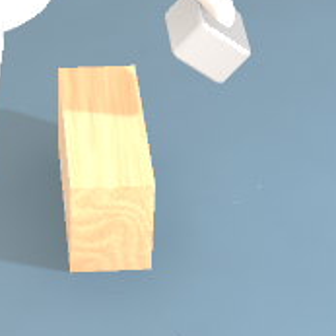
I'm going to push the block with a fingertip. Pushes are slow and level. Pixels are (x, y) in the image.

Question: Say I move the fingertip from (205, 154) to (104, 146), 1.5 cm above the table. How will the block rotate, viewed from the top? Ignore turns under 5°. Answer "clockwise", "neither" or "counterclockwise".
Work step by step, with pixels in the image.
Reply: In the image, it goes mostly left.
The center of mass is at (103, 165). Projected to the push's height, it's at (103, 184).
The push's line passes above the center of mass.
Pushing left, above the center of mass, turns it counterclockwise.
Answer: counterclockwise
